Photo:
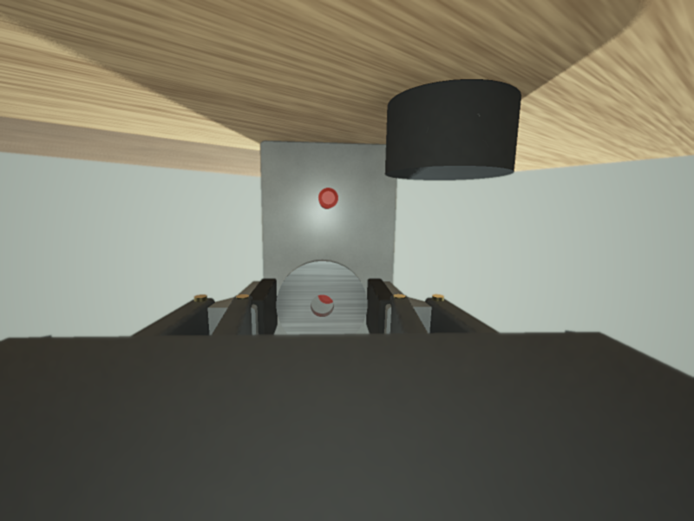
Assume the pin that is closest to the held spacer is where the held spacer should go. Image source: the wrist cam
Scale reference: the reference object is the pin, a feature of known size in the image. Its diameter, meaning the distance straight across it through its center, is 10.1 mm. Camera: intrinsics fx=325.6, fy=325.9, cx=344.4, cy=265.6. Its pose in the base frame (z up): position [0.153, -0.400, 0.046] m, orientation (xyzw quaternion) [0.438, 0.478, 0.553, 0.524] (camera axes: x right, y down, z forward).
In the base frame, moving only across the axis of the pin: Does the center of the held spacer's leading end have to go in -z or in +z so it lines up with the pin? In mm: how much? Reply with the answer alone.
-z, 2 mm
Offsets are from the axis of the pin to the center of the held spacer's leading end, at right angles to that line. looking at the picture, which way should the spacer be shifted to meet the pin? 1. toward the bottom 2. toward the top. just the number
2
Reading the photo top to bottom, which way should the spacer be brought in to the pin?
Toward the top
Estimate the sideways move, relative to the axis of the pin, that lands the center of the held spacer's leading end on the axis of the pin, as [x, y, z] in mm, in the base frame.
[0.0, 2.8, -1.7]
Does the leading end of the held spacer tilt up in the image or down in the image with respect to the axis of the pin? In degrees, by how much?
up, 2 deg
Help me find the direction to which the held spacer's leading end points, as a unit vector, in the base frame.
[1.00, 0.00, -0.04]
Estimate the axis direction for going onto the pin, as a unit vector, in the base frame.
[1.00, 0.00, 0.00]
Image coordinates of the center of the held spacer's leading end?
[322, 302]
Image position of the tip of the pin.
[327, 295]
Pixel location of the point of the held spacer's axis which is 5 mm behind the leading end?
[322, 305]
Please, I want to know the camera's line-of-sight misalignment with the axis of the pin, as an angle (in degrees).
14 deg
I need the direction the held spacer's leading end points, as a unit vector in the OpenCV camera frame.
[-0.07, -0.20, 0.98]
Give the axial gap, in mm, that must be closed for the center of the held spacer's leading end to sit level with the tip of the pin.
Can't tell exactly from nearly end-on: about 0 to 16 mm. A side view would help.
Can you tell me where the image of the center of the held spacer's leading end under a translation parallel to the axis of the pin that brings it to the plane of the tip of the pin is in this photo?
[322, 298]
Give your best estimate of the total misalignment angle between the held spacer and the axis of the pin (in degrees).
2 deg
